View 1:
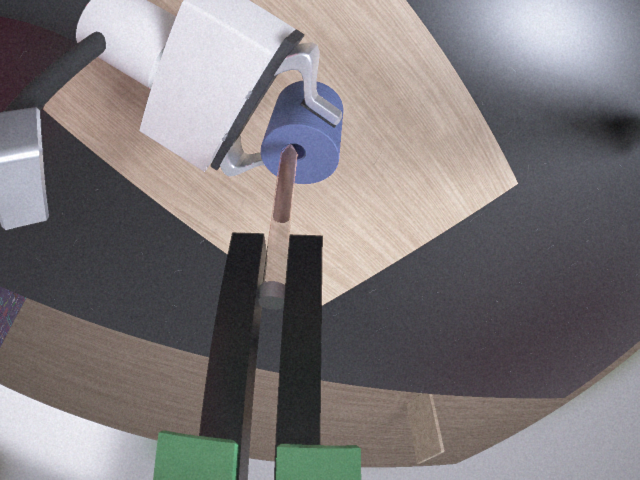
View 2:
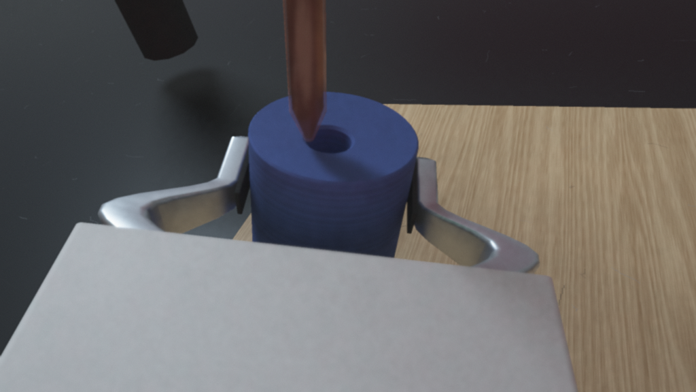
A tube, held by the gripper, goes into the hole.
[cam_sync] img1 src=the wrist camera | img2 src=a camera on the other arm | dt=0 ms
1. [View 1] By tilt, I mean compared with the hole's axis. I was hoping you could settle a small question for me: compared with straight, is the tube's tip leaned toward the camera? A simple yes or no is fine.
No
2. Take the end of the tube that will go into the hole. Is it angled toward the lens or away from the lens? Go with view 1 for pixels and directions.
Away from the lens
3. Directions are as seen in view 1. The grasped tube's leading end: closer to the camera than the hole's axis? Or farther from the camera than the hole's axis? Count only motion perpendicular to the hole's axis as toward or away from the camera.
closer
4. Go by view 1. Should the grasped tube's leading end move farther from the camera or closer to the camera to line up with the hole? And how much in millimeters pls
farther, 5.9 mm
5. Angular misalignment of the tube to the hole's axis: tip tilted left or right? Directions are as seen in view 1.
left
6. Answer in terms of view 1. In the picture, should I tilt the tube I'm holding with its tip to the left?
No
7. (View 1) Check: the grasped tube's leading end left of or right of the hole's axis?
left
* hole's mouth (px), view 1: (294, 152)
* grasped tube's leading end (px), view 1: (290, 145)
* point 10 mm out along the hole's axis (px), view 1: (291, 164)
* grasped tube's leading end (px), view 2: (308, 139)
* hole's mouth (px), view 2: (328, 138)
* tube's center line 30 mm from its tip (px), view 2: (304, 14)
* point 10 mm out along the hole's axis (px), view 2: (331, 103)
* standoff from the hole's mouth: 2.0 mm
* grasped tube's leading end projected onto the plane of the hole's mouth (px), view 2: (308, 146)
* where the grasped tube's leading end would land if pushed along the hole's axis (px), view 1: (290, 143)
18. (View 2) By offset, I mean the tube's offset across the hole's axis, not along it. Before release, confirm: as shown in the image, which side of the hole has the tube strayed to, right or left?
Left
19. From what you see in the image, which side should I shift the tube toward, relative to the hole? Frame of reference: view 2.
The right
